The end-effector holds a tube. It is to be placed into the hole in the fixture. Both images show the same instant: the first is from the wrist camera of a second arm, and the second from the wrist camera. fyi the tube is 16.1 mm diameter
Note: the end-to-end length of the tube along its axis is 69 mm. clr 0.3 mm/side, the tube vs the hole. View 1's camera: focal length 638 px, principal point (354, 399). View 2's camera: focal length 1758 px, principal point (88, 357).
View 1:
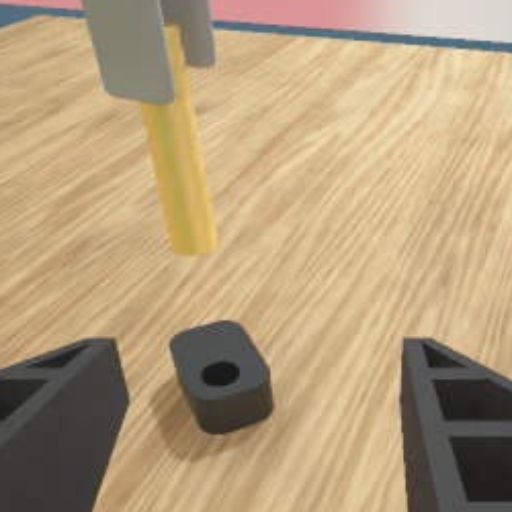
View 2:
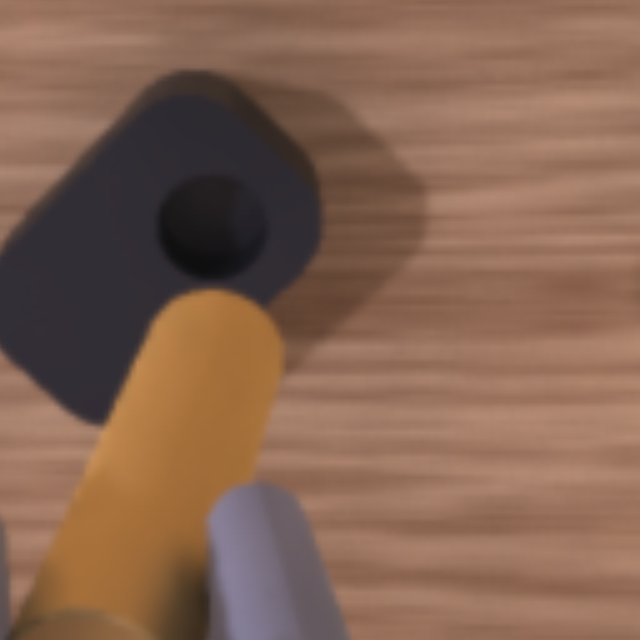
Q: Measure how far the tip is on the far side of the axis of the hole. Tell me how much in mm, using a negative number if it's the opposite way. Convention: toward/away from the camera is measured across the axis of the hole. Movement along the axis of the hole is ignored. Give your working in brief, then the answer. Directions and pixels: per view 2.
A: View 2: tip at (215, 354), hole at (211, 227)
View 1: tip at (195, 247), hole at (220, 373)
Let g be the gap along the axis, d the offset away from view 2's camera, and s the offset to the right in view 2
s ≈ 2.5 mm
In view 2 it looks 14.6 mm out along the axis: 0.27 g + 0.96 d - 0.02 s = 14.6
In view 1 it looks 46.2 mm out along the axis: 0.77 g + 0.42 d - 0.47 s = 46.2
Solving: g = 62.8 mm, d = -2.4 mm
Answer: -2.4

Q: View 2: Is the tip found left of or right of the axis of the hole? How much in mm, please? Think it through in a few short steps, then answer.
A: Tip at (215, 354), hole at (211, 227)
Gap along the axis ≈ 62.5 mm
Pushed straight in, it lands at (229, 216)
Its miss has a component of 16.4 px right
Scale that way ≈ 6.64 px/mm
Offset = 16.4 / 6.64 = 2.5 mm
Answer: Right, 2.5 mm

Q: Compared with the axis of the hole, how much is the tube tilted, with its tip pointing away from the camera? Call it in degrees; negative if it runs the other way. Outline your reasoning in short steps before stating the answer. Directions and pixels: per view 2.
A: Tip at (215, 354)
50 mm back along its center line: (133, 574)
If it were straight, that would be at (195, 537)
The difference has a component of 47.2 px away from the camera
At about 9.88 px/mm, that's 47.2 / 9.88 = 4.8 mm
Its back end leans asin(4.8 / 50) = 6° that way, so its tip points toward the camera
Answer: -6

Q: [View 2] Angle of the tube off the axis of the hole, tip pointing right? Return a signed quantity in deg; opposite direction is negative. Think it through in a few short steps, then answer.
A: Tip at (215, 354)
50 mm back along its center line: (133, 574)
If it were straight, that would be at (195, 537)
The difference has a component of 57.0 px left
At about 10.97 px/mm, that's 57.0 / 10.97 = 5.2 mm
Its back end leans asin(5.2 / 50) = 6° that way, so its tip points right
Answer: 6
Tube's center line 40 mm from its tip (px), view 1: (171, 128)
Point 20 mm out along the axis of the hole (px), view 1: (213, 336)
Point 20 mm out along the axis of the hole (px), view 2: (206, 265)
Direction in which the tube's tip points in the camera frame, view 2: [0.21, -0.41, 0.89]
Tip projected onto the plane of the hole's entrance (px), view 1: (221, 378)
